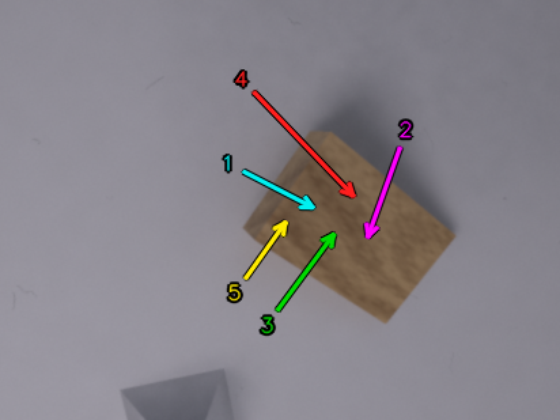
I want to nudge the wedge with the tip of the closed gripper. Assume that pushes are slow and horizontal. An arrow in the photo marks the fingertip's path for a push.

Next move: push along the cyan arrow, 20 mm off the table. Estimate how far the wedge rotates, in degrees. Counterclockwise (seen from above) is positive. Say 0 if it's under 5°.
0
